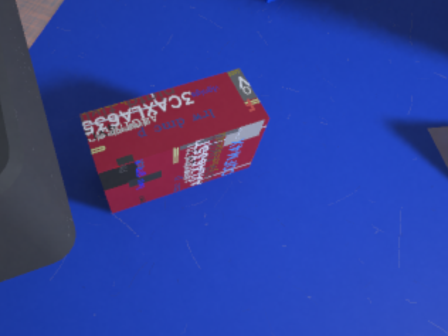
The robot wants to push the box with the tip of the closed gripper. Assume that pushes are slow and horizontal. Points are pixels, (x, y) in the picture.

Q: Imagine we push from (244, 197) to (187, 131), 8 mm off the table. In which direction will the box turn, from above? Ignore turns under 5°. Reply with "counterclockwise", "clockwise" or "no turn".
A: counterclockwise
